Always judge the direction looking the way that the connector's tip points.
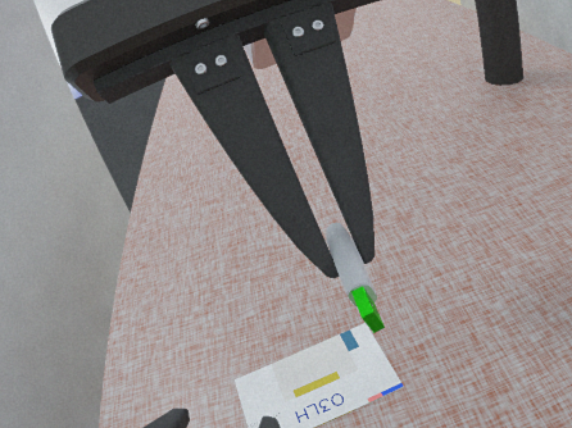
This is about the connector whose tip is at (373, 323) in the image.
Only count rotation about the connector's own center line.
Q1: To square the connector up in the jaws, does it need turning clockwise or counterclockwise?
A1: counterclockwise
